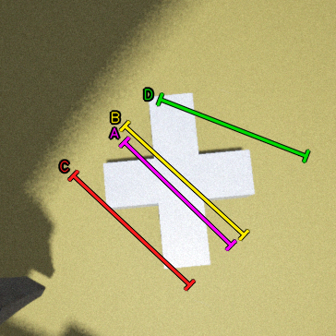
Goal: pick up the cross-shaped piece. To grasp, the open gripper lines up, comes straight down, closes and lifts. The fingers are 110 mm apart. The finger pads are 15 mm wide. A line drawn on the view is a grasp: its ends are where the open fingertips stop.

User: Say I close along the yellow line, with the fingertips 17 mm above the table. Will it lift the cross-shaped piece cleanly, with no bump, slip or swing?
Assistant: Yes
